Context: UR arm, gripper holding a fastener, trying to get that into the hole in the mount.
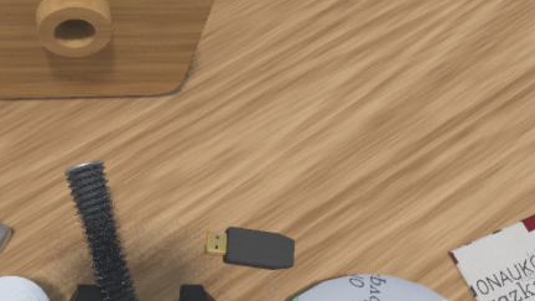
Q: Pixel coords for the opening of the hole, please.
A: (74, 33)
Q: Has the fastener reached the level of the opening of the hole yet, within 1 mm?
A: No
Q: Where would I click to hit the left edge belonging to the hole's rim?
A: (53, 34)
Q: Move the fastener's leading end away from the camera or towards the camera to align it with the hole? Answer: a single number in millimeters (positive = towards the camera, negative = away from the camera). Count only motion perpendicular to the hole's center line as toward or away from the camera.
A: 1
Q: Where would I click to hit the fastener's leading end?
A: (83, 166)
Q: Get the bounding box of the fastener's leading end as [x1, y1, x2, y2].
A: [63, 159, 103, 171]
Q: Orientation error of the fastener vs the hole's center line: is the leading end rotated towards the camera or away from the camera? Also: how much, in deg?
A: Towards, 15°
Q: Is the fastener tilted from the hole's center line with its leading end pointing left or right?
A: Left
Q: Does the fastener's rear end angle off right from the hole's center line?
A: Yes
